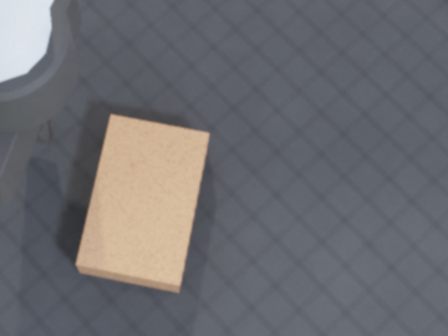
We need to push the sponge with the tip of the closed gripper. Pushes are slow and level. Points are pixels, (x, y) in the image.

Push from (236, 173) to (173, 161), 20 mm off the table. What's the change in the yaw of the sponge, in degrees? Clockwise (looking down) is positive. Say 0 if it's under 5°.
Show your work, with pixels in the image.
In the image, it goes mostly left.
The center of mass is at (144, 202).
The push's line passes above the center of mass.
Pushing left, above the center of mass, turns it counterclockwise.
Answer: -21
